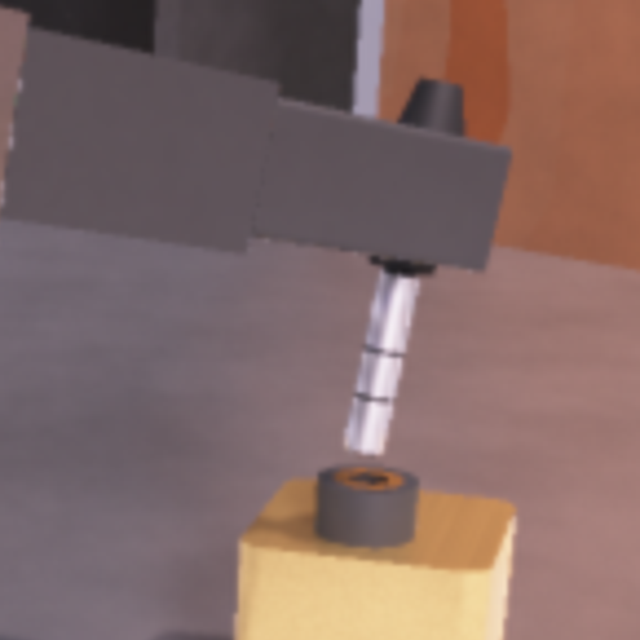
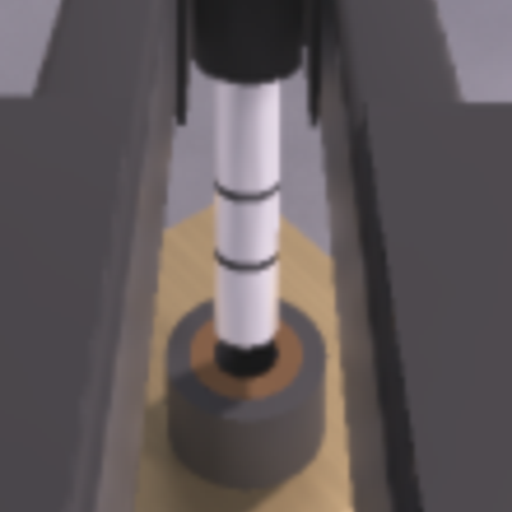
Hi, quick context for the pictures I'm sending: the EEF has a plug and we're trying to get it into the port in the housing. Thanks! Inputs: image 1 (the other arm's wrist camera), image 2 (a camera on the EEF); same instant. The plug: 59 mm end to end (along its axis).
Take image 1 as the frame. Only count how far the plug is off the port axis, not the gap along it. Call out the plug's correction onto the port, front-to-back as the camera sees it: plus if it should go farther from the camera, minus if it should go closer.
+1 mm
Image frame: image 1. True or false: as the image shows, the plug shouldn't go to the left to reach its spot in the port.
True
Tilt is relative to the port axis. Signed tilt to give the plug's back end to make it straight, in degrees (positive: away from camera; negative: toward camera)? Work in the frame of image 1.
-6.5°
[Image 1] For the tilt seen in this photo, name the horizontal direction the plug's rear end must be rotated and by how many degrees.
Left, 7.8°
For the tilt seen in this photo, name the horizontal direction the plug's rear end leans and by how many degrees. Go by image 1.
Right, 7.8°
